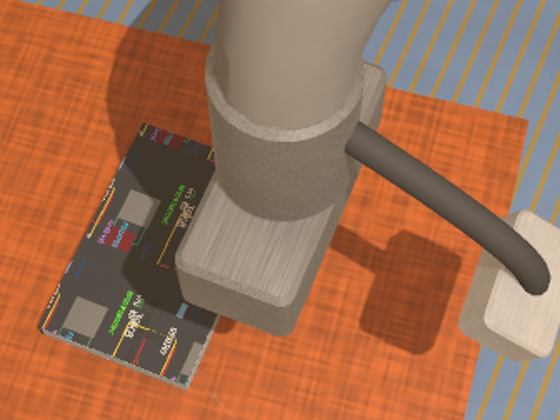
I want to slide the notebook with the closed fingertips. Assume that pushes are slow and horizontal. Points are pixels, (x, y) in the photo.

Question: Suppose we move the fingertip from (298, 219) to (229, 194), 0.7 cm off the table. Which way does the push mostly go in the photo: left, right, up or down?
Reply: left

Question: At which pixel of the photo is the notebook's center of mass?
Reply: (164, 251)

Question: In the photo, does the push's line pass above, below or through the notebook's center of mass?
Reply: Above it

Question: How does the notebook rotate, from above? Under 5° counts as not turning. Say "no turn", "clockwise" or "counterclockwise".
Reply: counterclockwise
